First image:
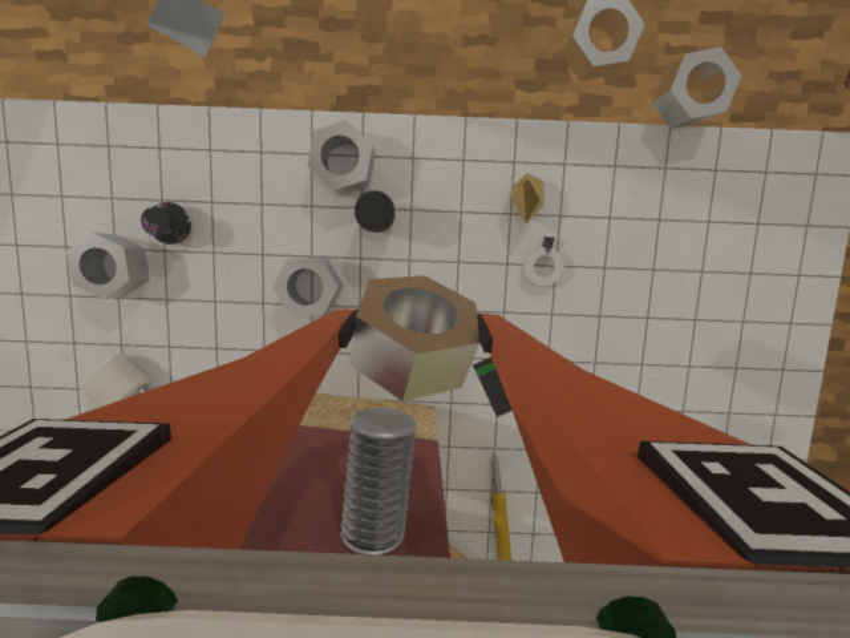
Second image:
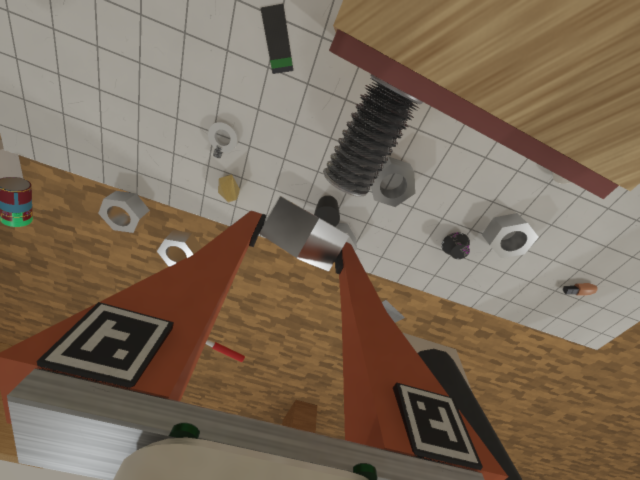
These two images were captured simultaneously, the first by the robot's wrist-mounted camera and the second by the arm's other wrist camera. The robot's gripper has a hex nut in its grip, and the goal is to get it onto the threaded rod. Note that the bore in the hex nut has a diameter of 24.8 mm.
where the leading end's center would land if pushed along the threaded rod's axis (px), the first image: (401, 417)
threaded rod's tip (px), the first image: (384, 419)
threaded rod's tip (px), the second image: (344, 183)
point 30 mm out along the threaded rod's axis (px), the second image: (318, 231)
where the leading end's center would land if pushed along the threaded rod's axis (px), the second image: (333, 174)
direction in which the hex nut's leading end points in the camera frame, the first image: [-0.21, 0.79, 0.57]
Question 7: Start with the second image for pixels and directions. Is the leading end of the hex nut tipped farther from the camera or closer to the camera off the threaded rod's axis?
farther
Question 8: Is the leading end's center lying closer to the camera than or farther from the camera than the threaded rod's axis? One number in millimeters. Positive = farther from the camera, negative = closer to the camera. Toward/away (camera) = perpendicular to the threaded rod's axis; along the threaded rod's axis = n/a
+2.3
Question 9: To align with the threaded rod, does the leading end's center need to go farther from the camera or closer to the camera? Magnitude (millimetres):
2.3 mm closer
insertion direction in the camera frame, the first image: [-0.11, 0.98, 0.13]
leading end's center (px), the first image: (408, 354)
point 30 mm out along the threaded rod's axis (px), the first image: (393, 337)
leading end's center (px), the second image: (312, 214)
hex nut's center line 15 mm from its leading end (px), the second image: (298, 239)
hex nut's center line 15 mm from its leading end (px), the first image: (417, 322)
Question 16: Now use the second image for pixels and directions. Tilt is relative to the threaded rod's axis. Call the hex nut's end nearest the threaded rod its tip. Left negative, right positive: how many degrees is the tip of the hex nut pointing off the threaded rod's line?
2°
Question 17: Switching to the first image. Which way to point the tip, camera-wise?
Toward the camera.
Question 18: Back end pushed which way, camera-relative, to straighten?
Away from the camera.
